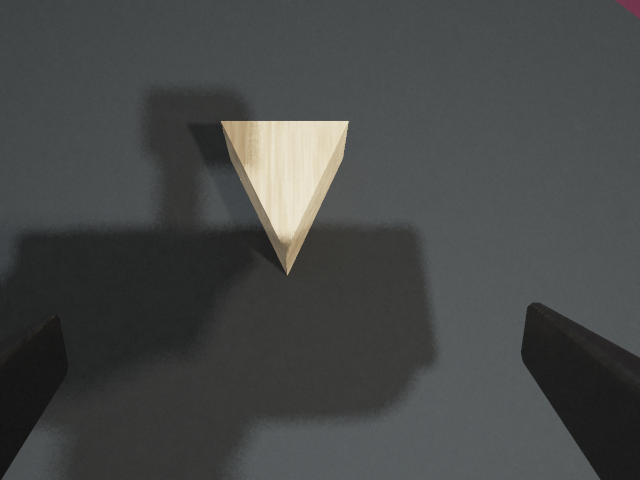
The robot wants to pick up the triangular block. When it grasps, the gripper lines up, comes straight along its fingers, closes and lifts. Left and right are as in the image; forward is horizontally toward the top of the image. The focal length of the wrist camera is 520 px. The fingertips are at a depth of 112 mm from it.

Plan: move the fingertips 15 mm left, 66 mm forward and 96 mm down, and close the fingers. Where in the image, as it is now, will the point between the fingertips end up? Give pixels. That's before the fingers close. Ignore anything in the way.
(266, 223)

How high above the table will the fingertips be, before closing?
14 mm

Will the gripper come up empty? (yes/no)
no

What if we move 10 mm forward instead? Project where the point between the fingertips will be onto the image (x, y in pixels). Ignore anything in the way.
(299, 290)

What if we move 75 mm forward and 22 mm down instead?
(302, 105)

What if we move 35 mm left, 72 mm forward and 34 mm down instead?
(194, 131)

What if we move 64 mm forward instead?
(302, 90)

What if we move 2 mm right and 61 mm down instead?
(306, 370)

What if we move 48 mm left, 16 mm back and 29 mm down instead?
(109, 419)

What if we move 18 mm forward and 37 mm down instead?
(299, 298)
